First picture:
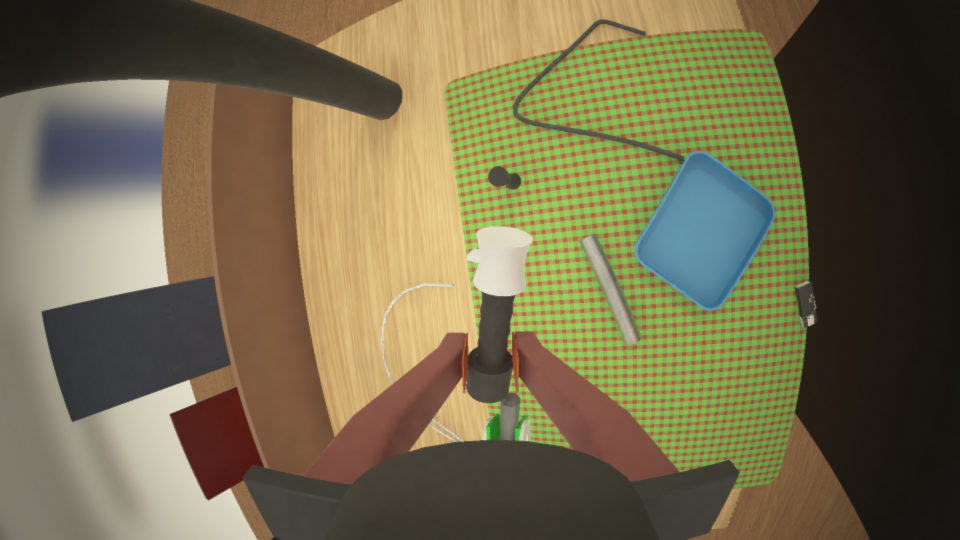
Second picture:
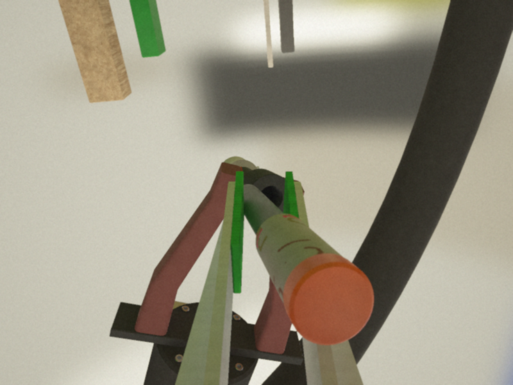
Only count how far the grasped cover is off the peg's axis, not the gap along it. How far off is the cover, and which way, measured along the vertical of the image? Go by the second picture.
3 mm toward the bottom

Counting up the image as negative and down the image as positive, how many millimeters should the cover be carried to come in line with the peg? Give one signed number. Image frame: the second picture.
-3 mm

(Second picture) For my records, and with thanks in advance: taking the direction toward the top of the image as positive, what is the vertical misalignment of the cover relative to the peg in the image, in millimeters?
-3 mm

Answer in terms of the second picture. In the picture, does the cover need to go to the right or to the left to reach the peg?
It needs to go to the left.

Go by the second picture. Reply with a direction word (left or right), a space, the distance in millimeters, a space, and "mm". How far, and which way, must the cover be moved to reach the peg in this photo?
left 11 mm

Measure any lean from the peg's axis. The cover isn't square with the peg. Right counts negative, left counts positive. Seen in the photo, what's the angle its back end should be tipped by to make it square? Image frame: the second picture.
-5°

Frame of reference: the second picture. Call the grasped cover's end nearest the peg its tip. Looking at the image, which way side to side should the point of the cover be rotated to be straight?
Left

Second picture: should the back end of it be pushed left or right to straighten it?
right

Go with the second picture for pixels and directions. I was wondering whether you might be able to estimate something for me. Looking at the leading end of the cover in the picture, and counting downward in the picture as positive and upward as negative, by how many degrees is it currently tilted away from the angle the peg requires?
+2°

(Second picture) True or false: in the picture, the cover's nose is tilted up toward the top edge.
False

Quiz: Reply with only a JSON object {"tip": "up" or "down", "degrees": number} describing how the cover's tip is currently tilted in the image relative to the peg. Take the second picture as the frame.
{"tip": "down", "degrees": 2}
